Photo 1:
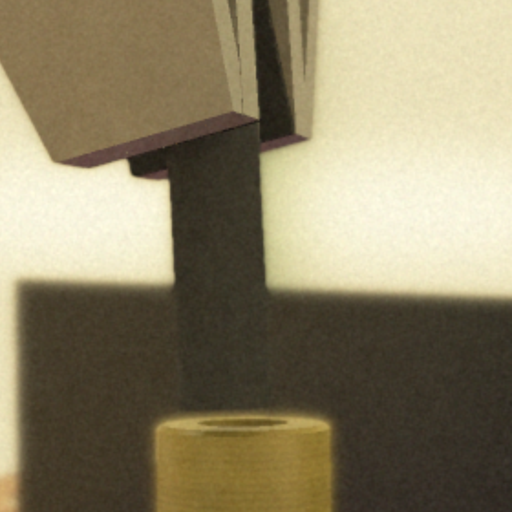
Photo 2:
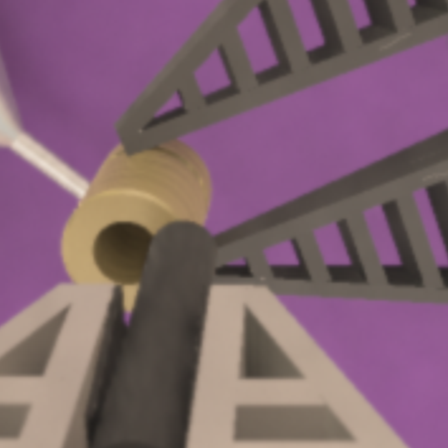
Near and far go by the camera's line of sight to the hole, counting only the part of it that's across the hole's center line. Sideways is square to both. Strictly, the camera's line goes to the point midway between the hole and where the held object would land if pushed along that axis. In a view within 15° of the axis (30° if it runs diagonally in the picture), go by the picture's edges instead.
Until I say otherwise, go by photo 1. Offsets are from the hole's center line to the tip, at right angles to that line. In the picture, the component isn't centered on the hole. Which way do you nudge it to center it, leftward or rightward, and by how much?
Rightward, 1.3 mm
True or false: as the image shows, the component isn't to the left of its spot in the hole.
False
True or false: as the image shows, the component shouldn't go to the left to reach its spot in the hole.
True
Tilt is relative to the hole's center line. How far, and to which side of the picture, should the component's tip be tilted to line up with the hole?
2° to the left
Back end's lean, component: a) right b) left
b
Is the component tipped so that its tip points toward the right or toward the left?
Its tip points toward the right.
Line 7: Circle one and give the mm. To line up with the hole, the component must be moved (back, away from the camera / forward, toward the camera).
Back, away from the camera, 6.4 mm
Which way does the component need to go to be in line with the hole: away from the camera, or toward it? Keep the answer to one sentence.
It needs to go away from the camera.
